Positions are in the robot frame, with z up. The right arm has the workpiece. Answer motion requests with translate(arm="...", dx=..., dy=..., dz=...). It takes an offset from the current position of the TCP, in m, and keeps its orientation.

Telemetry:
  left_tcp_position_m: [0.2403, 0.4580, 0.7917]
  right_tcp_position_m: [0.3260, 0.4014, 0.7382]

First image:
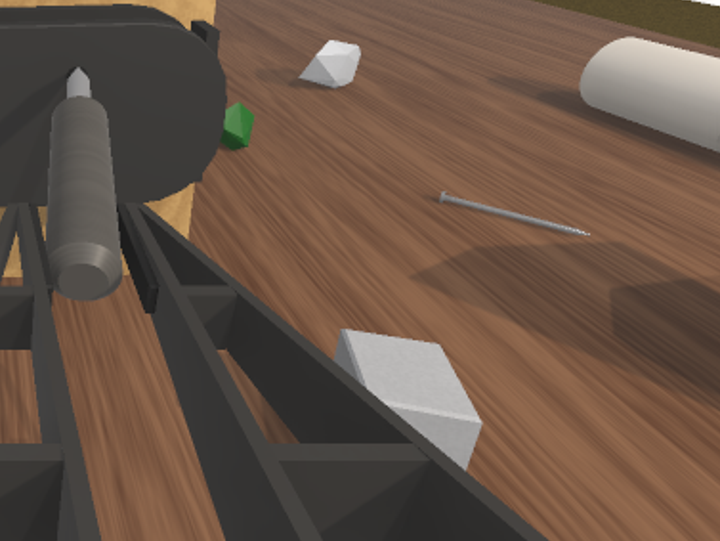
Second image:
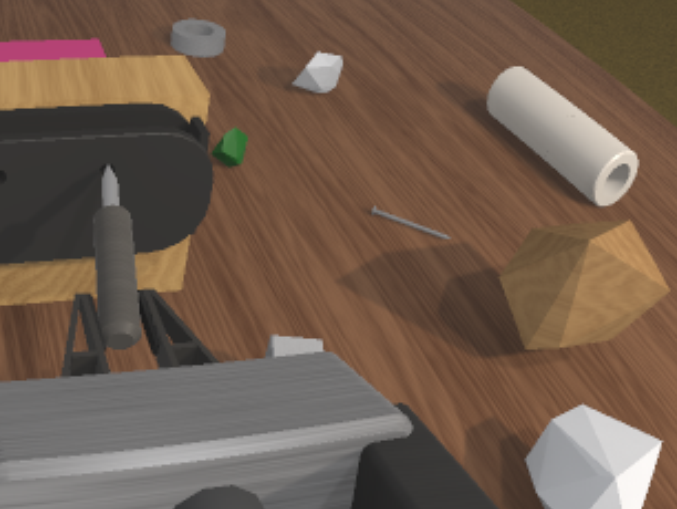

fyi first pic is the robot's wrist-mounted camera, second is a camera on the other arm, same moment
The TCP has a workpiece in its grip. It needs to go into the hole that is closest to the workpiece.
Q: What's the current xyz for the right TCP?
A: [0.3260, 0.4014, 0.7382]
